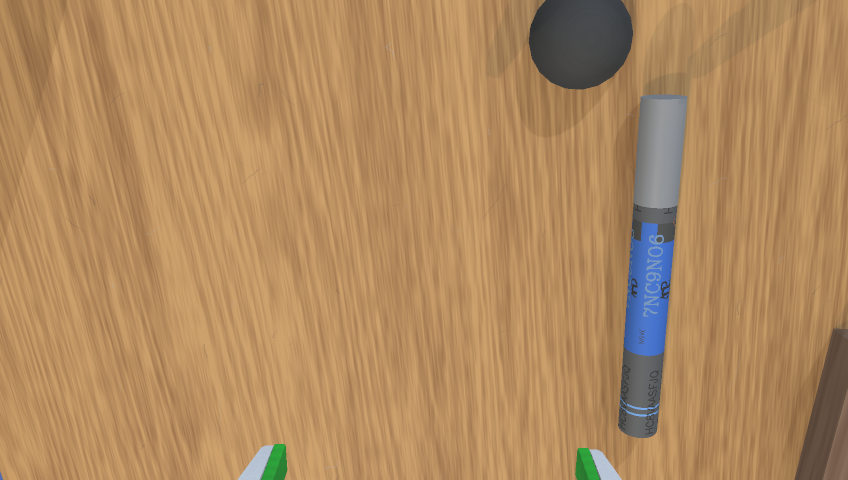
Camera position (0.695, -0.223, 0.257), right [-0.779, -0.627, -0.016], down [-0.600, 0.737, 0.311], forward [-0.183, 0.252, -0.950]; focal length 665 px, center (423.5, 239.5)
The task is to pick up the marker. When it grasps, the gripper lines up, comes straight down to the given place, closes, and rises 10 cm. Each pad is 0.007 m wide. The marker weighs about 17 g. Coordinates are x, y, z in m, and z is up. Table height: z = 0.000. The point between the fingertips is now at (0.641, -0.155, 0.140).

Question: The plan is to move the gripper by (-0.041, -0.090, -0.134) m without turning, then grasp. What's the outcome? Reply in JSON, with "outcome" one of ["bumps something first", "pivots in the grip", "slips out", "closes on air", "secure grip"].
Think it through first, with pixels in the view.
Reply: Open fingertips: (588, 140) and (748, 141)
Their height above the table: 0.006 m
Way in: clear.
The fingers overlap it by 0.011 m from their tips.
Width at the pads: 0.015 m
Once gripped, the pads press on it head-on.
Weight: about 17 g
Center of mass: (649, 274), 0.053 m horizontally from the middle of where it's gripped
The pads can hold that.
Answer: {"outcome": "secure grip"}
